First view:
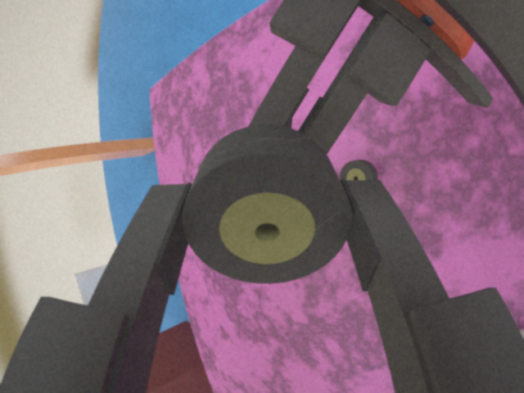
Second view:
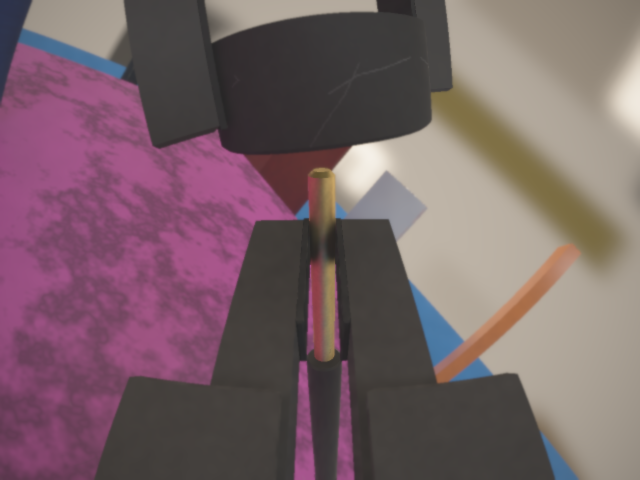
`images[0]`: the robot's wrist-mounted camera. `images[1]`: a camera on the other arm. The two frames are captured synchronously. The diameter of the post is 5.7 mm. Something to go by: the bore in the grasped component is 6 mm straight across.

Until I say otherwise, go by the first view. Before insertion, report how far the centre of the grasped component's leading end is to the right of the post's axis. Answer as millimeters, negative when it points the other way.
-0.4
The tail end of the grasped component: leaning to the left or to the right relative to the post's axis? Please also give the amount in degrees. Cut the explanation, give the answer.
right, 8 degrees
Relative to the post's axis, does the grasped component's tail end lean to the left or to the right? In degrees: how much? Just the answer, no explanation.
right, 8 degrees
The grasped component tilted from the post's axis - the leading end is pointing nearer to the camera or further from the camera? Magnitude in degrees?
further, 2 degrees
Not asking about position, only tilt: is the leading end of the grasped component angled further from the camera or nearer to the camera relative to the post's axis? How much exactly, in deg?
further, 2 degrees
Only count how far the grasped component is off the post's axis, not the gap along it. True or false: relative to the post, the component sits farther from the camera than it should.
False
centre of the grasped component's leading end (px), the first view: (266, 189)
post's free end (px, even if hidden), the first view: (269, 179)
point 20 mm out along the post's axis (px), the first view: (261, 219)
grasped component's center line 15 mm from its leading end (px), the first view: (267, 223)
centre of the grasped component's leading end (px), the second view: (325, 127)
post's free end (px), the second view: (321, 169)
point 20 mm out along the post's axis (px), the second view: (319, 72)
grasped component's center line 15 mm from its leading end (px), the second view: (315, 51)
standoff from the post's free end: 9.1 mm
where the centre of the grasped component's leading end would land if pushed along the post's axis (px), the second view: (326, 171)
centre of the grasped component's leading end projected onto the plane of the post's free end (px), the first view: (269, 174)
